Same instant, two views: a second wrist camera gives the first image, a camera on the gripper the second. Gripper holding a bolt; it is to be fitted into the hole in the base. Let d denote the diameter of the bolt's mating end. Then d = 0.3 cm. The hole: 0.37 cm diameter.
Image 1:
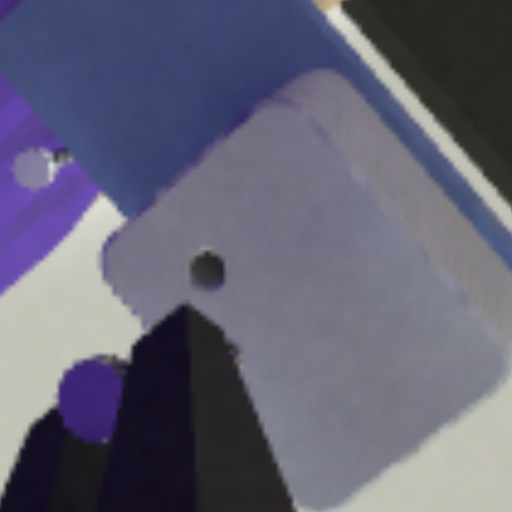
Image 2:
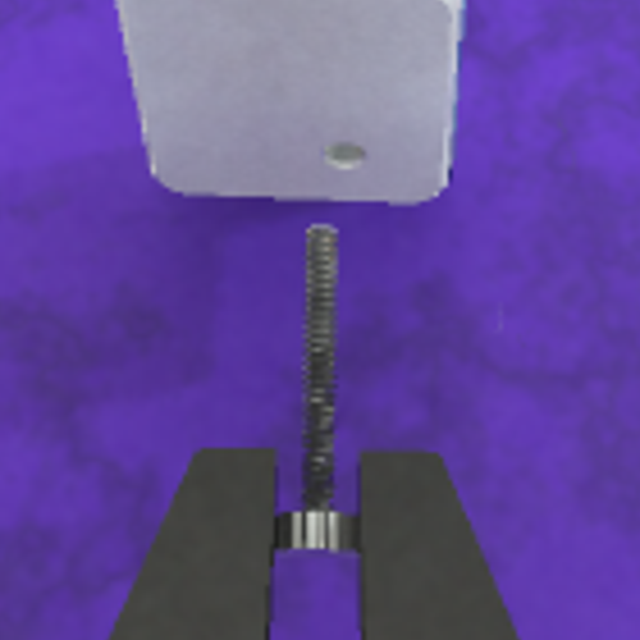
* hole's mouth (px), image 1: (206, 270)
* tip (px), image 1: (231, 355)
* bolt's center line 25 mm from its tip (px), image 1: (99, 399)
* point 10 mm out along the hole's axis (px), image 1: (176, 297)
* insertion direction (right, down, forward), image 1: [0.33, -0.26, 0.91]
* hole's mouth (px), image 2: (344, 156)
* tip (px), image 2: (321, 230)
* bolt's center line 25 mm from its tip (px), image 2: (317, 539)
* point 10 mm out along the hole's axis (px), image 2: (338, 252)
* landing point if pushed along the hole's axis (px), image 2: (329, 112)
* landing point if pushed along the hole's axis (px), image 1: (263, 320)
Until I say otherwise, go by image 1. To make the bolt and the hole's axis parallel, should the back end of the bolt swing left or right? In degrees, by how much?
right, 10°
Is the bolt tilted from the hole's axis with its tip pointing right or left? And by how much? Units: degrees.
right, 10°
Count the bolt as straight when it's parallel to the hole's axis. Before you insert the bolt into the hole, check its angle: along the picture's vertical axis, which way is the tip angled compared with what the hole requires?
Down
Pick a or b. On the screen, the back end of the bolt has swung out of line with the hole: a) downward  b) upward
b
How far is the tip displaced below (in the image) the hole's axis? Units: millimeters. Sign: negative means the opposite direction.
5
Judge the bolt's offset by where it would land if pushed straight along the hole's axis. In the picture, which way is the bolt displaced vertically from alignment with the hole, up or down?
Down
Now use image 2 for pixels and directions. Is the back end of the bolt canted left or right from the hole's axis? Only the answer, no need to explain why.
right
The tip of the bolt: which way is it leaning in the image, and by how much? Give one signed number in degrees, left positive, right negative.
3°
